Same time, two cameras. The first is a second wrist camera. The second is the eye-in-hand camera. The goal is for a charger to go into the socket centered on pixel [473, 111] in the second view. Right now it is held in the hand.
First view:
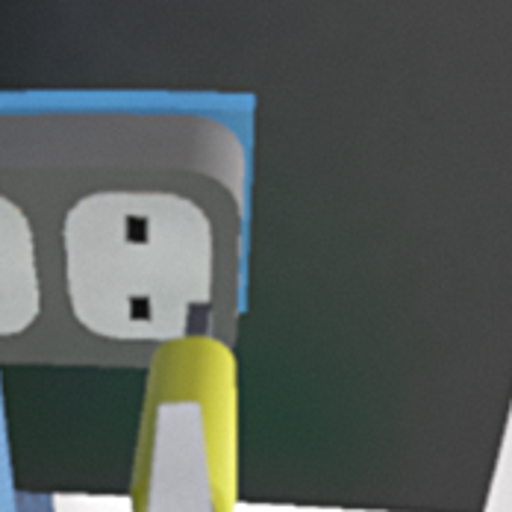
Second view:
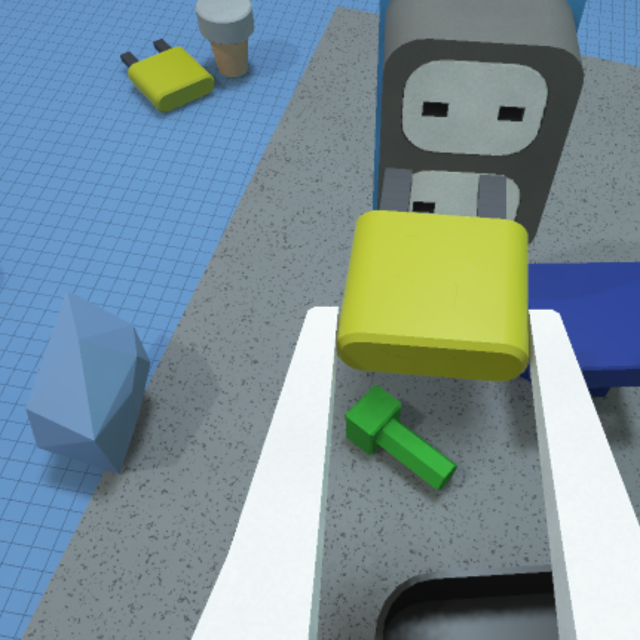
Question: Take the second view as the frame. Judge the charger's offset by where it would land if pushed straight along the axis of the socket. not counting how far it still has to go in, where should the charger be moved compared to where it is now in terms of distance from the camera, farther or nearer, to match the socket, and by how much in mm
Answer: farther, 18.4 mm
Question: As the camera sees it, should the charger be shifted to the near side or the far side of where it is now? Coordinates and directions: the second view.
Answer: the far side
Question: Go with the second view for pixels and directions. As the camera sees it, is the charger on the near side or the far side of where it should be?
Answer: the near side
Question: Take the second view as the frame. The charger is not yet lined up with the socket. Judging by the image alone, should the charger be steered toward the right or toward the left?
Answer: Toward the right
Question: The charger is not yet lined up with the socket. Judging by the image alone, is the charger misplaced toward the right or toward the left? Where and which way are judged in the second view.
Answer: Toward the left
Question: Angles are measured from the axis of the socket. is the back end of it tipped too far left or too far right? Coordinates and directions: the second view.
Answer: left
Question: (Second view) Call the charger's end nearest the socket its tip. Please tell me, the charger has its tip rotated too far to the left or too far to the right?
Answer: Too far to the right.
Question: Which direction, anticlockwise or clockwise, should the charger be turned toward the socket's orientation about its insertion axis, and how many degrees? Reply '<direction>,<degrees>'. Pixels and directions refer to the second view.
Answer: clockwise,2.9
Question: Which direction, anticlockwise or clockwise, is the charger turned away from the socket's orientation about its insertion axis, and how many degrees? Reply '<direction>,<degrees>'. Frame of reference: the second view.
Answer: anticlockwise,2.9
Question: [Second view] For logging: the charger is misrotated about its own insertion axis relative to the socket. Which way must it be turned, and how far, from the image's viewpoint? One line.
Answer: clockwise 2.9 degrees
